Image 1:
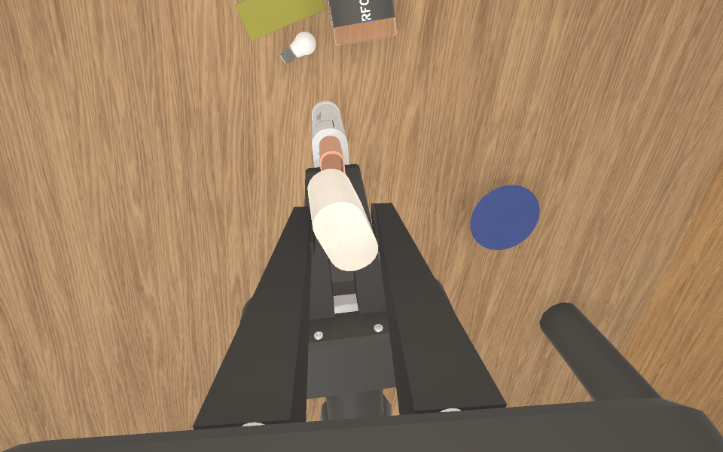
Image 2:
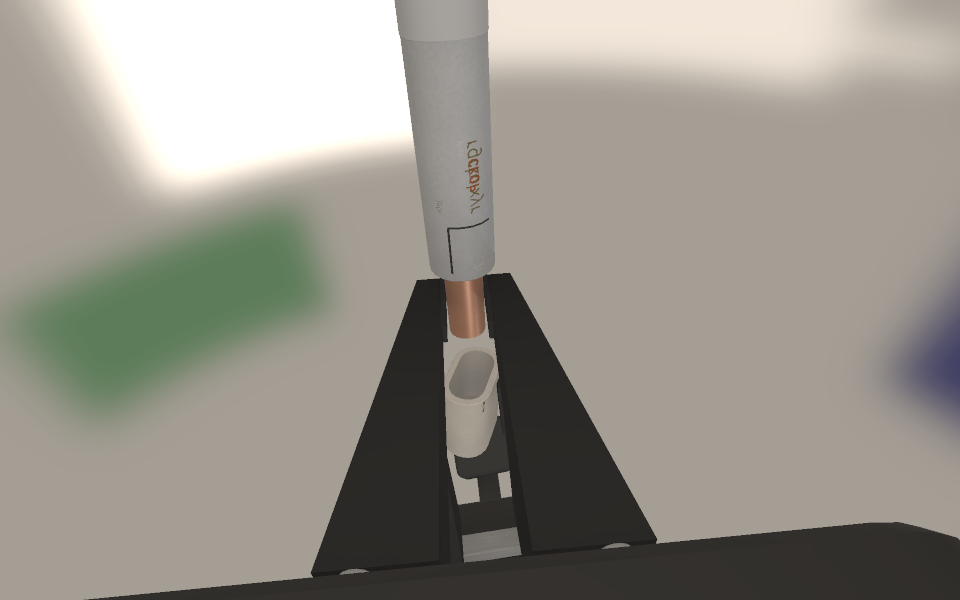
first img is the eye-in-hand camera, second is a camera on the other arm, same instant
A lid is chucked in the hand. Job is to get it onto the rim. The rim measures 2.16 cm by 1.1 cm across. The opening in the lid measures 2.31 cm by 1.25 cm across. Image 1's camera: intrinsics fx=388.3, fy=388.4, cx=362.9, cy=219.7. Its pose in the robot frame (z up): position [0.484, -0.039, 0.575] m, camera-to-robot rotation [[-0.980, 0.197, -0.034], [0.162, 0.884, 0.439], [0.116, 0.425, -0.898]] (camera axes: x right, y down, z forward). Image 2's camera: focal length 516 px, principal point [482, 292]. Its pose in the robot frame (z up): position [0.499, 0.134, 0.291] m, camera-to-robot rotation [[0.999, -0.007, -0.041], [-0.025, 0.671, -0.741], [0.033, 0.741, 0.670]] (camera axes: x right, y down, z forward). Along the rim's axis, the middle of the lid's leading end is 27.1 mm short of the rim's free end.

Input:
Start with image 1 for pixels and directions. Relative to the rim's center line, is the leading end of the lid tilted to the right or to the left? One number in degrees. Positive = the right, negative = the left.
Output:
-4
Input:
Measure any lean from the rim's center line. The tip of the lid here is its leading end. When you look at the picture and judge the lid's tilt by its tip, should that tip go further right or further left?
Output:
The tip should go further right.
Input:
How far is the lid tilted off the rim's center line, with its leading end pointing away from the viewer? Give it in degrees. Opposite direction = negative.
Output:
0
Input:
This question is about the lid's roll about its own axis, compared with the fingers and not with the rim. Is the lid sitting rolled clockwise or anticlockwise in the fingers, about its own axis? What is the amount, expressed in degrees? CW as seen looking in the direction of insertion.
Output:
anticlockwise, 23 degrees
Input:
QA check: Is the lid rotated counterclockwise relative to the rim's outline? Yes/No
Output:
Yes
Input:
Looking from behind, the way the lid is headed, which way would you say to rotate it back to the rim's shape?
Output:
Clockwise.
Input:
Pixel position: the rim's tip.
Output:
[333, 173]
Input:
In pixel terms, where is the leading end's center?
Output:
[335, 200]
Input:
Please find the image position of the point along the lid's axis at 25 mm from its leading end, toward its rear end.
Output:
[344, 231]
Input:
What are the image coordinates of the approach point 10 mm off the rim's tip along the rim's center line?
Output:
[334, 182]
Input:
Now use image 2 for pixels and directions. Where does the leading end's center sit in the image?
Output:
[472, 373]
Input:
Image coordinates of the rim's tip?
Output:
[466, 314]
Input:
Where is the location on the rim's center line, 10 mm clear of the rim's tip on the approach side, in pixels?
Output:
[468, 337]
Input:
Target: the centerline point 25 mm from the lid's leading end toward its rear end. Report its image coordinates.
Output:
[471, 419]
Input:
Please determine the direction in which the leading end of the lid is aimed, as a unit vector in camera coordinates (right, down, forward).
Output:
[0.02, -0.78, -0.62]
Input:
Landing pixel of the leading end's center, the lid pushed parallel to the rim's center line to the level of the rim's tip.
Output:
[467, 315]
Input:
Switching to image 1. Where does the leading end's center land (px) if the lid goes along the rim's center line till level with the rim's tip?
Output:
[332, 175]
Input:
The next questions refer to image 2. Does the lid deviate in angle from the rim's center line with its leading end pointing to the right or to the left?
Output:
right
